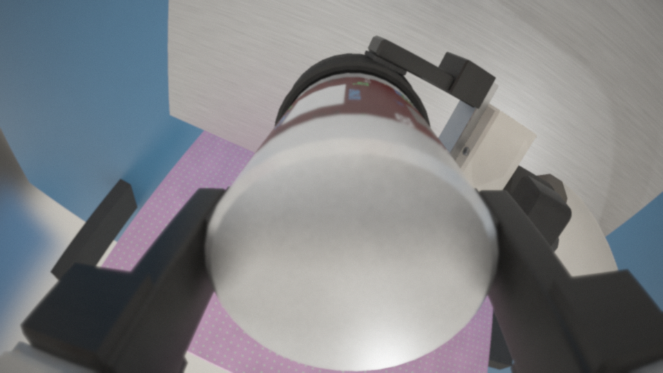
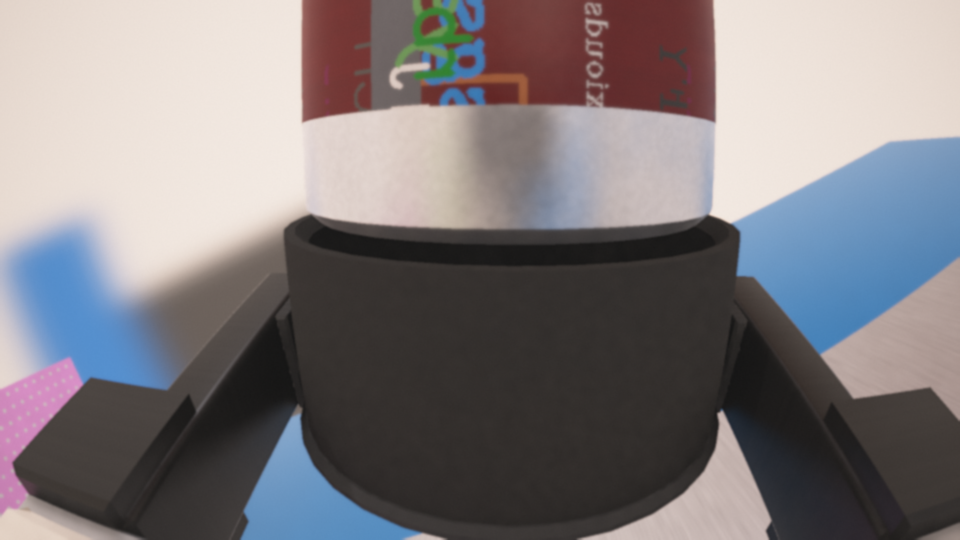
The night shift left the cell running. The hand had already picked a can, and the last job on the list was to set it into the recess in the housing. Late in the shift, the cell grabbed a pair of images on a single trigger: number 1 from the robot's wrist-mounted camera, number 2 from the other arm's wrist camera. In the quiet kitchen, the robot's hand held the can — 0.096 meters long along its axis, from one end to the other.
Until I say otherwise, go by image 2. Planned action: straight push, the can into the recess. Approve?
Yes. It's lined up and straight, so slide it straight in.
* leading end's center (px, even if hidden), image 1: (352, 143)
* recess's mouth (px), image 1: (352, 141)
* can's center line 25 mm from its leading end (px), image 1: (352, 164)
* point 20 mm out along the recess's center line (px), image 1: (352, 157)
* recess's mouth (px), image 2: (512, 214)
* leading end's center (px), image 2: (509, 207)
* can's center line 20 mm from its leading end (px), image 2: (508, 85)
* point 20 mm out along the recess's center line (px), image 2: (511, 92)
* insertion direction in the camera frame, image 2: [0.01, 0.97, 0.25]
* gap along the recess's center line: 1.2 mm
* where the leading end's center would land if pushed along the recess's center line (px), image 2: (509, 214)
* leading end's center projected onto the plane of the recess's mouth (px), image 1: (352, 142)
